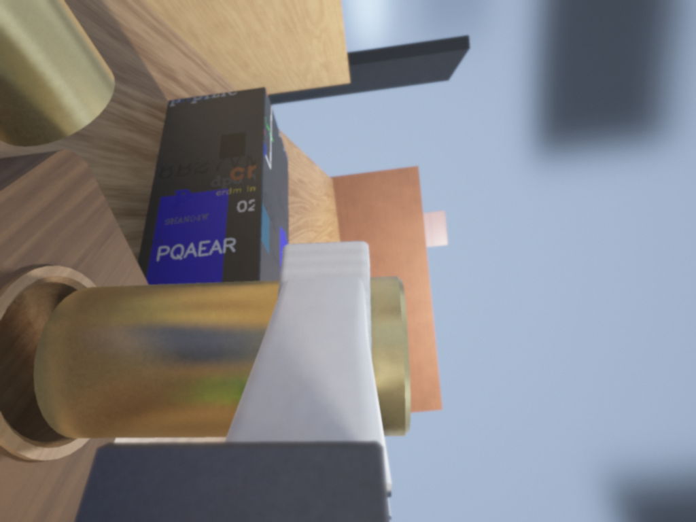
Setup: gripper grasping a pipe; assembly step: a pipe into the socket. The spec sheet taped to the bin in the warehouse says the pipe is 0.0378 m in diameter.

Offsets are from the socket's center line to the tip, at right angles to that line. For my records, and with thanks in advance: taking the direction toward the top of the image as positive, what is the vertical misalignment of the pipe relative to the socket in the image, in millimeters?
-1 mm
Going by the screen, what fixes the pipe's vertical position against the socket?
Bring it higher
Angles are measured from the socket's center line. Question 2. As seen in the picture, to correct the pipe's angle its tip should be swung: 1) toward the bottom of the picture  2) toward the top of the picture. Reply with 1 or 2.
1
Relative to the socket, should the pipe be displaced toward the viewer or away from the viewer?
Toward the viewer
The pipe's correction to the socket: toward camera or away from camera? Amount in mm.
Toward camera, 6 mm.
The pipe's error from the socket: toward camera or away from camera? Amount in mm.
Away from camera, 6 mm.
